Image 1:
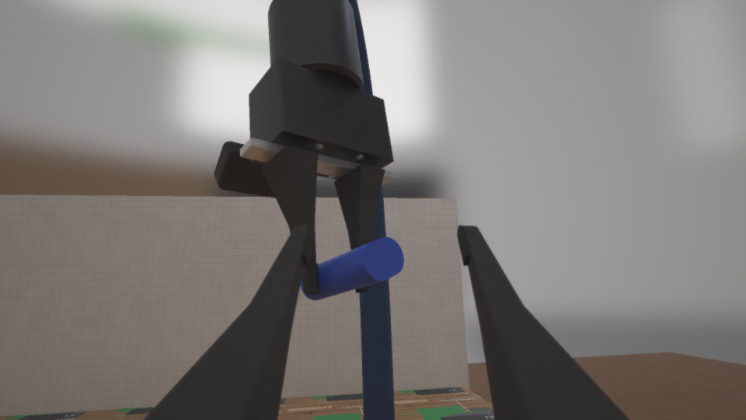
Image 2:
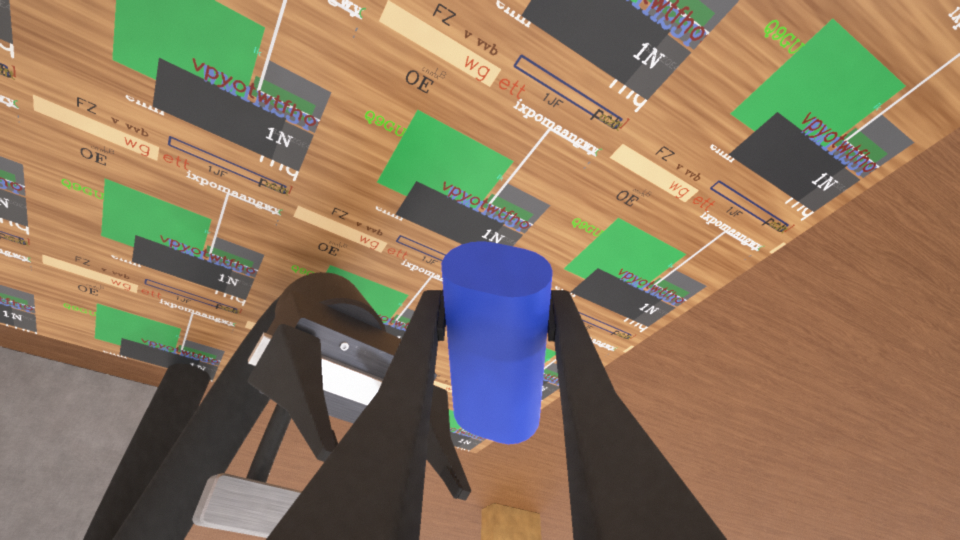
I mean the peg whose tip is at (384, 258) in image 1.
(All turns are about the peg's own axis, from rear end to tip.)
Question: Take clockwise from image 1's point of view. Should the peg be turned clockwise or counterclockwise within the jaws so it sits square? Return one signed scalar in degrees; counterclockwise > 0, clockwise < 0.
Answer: -20
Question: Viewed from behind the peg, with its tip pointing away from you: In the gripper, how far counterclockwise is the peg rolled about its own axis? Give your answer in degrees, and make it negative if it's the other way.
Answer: -20
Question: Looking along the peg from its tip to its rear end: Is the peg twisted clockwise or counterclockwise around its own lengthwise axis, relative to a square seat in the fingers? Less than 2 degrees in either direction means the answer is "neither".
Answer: Counterclockwise
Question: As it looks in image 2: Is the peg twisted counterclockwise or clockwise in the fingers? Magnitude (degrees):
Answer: Clockwise, 20 degrees
